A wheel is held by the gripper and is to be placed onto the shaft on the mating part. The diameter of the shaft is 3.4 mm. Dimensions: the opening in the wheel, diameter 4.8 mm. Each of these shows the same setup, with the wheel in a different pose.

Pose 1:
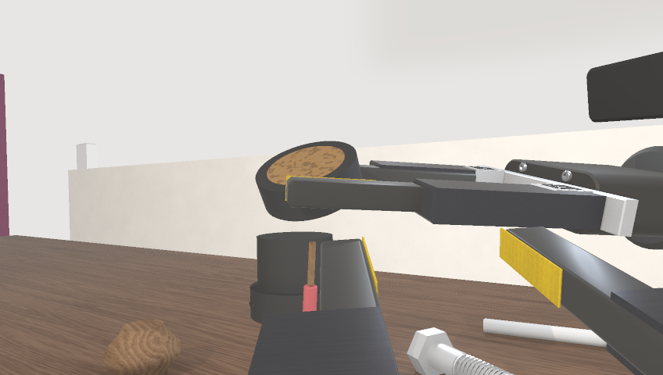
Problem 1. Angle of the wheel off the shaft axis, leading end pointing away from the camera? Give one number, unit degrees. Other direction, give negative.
25
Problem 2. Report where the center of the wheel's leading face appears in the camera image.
(314, 193)
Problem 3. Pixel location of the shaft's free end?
(312, 241)
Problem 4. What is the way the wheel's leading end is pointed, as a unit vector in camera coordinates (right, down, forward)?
[0.23, 0.84, 0.49]

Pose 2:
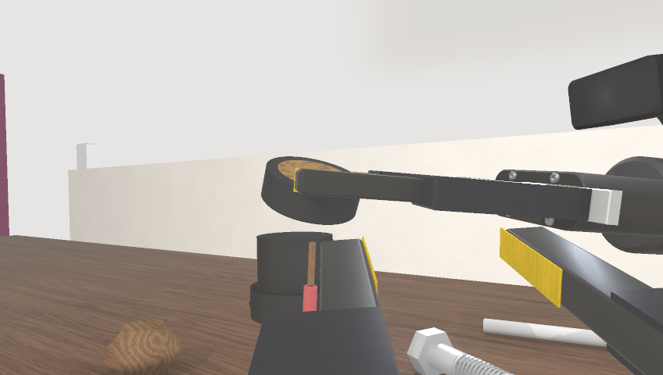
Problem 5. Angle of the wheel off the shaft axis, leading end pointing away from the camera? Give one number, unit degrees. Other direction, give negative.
17
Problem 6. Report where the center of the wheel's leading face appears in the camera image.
(308, 203)
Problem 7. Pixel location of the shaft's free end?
(312, 241)
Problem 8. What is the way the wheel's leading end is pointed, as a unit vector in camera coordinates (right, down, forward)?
[-0.22, 0.91, 0.36]

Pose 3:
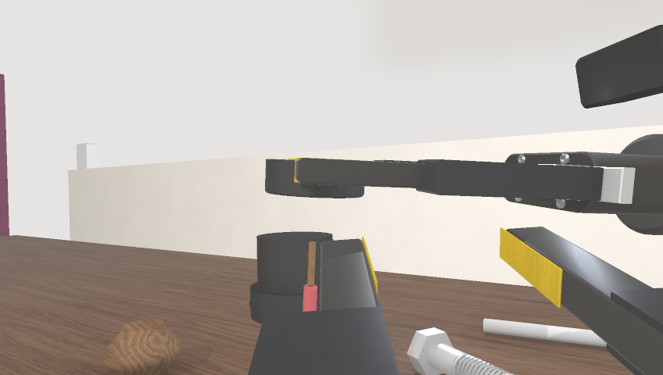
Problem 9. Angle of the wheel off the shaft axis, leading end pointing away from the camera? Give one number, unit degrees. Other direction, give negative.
0
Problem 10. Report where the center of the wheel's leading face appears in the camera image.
(314, 193)
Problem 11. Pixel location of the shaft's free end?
(312, 241)
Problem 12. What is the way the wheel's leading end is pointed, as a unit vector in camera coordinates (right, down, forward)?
[-0.05, 1.00, 0.08]

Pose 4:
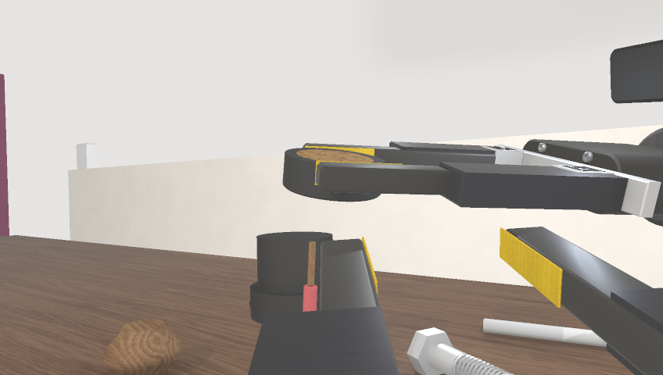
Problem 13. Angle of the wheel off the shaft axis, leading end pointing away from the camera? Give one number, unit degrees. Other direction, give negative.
10
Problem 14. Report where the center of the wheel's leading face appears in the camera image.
(331, 188)
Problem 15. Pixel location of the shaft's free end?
(312, 241)
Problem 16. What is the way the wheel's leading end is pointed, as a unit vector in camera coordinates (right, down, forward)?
[-0.10, 0.96, 0.25]

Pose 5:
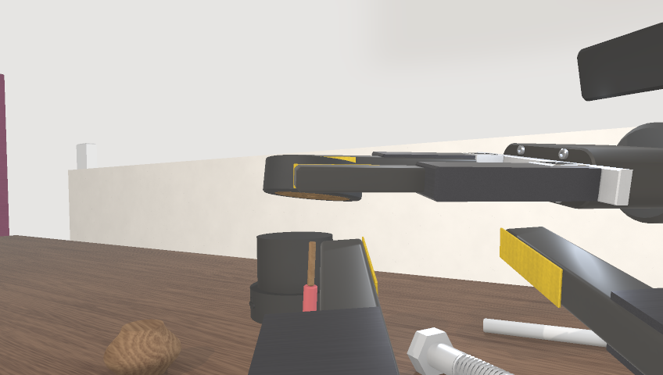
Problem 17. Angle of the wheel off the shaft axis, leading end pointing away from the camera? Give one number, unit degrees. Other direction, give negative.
-9
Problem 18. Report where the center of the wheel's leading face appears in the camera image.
(312, 196)
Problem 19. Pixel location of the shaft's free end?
(312, 241)
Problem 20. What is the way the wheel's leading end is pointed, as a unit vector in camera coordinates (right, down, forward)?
[-0.08, 0.99, -0.07]

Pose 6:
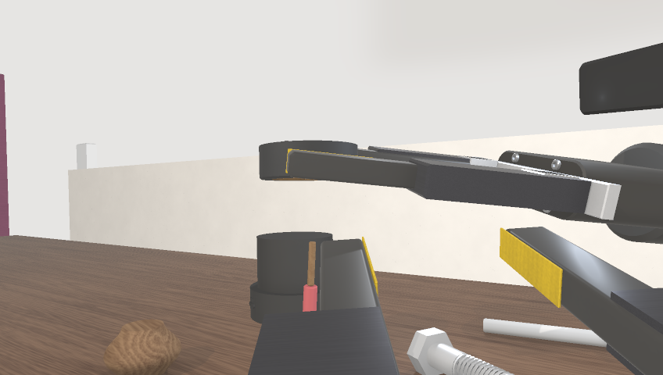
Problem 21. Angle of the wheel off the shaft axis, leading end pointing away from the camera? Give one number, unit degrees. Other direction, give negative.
-4
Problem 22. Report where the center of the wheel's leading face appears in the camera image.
(309, 179)
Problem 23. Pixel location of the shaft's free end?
(312, 241)
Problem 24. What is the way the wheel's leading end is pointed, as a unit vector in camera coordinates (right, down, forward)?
[0.02, 1.00, 0.01]

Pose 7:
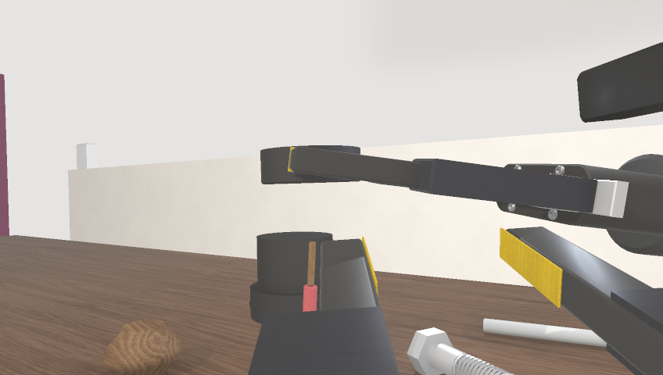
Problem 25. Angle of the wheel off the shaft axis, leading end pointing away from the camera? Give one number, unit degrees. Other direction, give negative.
-3
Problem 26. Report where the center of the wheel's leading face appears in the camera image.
(311, 182)
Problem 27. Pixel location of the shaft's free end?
(312, 241)
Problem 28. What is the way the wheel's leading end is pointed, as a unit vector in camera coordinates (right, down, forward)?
[0.03, 1.00, 0.03]

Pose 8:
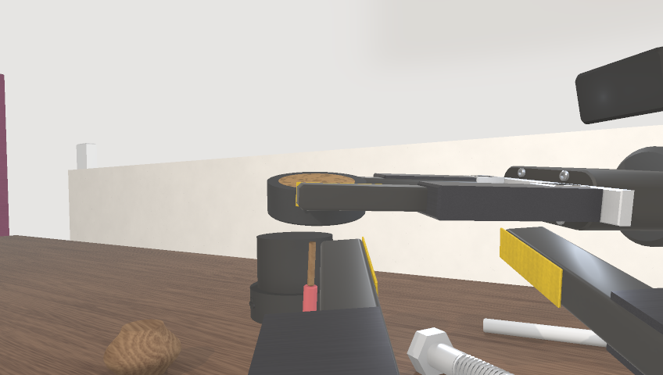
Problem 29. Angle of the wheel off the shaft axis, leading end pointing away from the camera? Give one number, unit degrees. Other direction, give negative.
9
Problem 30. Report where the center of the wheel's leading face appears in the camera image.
(316, 212)
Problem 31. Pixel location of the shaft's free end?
(312, 241)
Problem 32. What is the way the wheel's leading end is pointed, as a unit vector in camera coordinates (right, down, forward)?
[-0.01, 0.97, 0.24]
